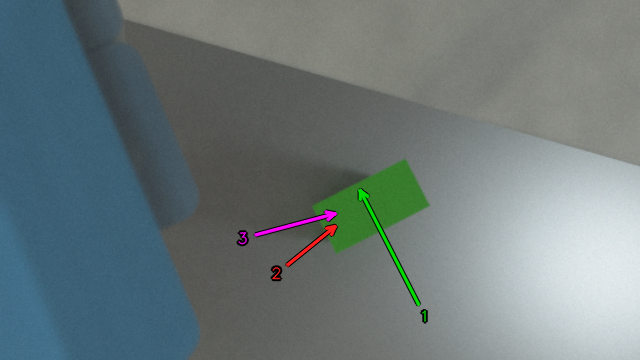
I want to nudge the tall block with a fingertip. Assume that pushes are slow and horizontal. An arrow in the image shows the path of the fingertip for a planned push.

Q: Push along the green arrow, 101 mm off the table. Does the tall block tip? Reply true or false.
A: true
